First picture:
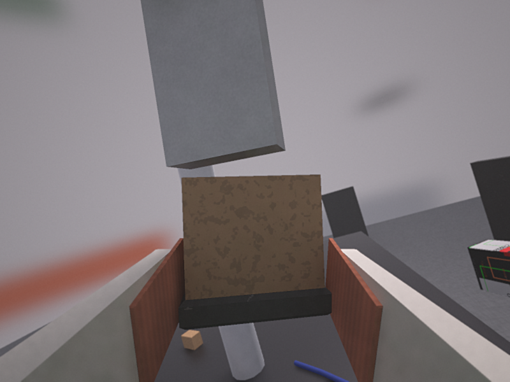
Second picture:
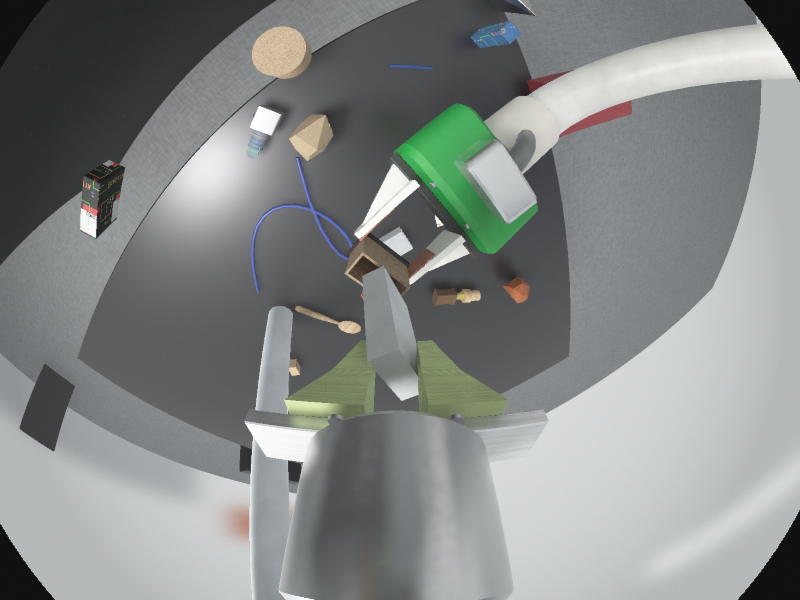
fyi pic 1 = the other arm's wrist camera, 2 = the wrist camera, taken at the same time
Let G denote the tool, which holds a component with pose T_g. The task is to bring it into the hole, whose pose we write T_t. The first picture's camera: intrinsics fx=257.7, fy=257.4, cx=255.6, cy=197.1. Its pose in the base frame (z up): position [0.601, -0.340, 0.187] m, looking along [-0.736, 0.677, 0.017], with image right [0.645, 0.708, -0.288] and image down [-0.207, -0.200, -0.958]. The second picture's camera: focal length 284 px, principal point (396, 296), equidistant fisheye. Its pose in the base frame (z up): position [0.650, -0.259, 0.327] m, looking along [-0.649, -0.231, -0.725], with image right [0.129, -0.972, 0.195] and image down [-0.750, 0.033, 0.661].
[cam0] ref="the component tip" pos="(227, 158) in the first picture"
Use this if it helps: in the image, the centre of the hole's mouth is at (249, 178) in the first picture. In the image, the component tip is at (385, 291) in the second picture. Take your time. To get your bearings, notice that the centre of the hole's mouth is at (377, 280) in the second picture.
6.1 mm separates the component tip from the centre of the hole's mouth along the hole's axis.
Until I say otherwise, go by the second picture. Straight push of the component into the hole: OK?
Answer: Not yet. Swing the component's rear end 5° to the left and 4° toward the viewer, pivoting on its tip. Twist it 24° anticlockwise, as seen from its rear end. Shift the component 4.9 mm to the left and 4.1 mm toward the viewer. Then guide it straight in.
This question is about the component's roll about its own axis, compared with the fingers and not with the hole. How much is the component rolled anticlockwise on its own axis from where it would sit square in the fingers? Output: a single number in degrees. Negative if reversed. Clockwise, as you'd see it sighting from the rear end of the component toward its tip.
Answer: +25
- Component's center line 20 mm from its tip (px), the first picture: (217, 91)
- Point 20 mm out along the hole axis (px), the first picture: (247, 111)
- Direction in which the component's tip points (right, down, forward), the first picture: [0.15, 0.99, 0.01]
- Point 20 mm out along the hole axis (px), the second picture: (377, 297)
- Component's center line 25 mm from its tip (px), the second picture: (390, 318)
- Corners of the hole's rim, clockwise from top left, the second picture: (362, 255), (407, 287), (391, 303), (347, 273)
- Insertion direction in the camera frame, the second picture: [-0.03, -0.51, 0.86]
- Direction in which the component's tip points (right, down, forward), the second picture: [-0.12, -0.57, 0.81]
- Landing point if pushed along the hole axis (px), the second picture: (385, 286)
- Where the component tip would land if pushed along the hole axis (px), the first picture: (228, 179)
